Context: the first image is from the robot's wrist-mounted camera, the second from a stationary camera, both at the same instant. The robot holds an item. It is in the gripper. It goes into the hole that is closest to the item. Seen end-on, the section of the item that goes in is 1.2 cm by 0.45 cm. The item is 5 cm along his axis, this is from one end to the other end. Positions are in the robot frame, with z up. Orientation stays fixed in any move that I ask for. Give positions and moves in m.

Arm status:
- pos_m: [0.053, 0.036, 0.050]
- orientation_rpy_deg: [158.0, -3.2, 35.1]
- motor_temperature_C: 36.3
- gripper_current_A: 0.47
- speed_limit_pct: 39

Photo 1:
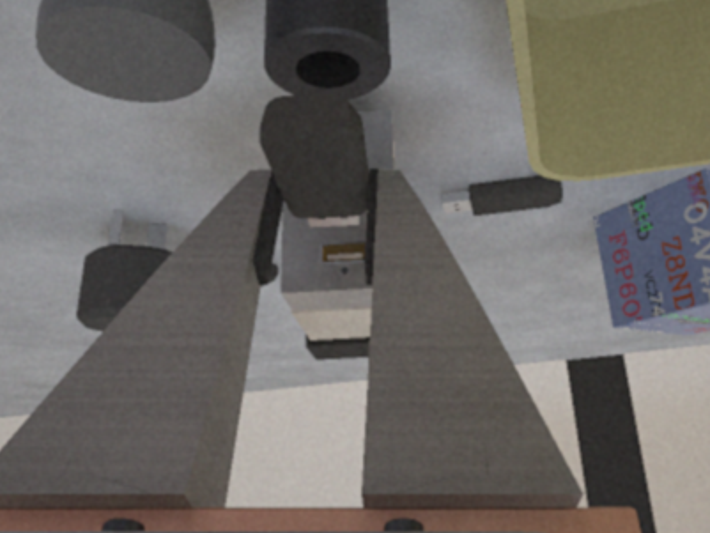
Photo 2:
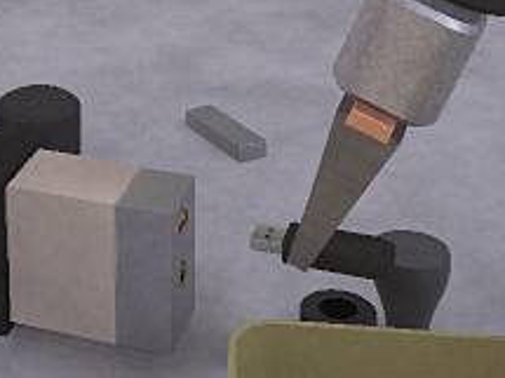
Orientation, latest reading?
[158.0, -3.2, 35.1]
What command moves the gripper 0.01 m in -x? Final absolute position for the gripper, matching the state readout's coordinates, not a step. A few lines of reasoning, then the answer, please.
Now at [0.053, 0.036, 0.050]
Move by [-0.010, 0.000, 0.000]
x: 0.053 - 0.010 = 0.043
y: 0.036 + 0.000 = 0.036
z: 0.050 + 0.000 = 0.050
Final answer: [0.043, 0.036, 0.050]
